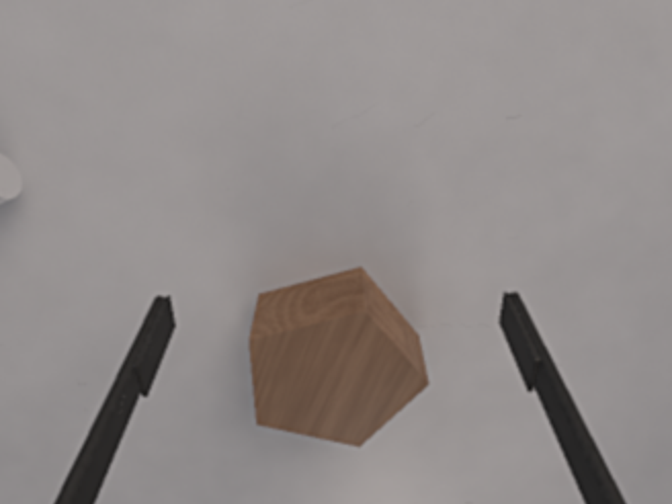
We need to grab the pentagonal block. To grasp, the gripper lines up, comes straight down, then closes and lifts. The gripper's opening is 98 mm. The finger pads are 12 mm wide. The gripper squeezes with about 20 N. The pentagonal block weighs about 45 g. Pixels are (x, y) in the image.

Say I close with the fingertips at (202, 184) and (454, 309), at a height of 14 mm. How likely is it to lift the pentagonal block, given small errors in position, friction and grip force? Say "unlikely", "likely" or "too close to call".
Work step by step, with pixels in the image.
Way in: clear.
Between the pads: nothing. They close 3 mm to the side of it.
Answer: unlikely
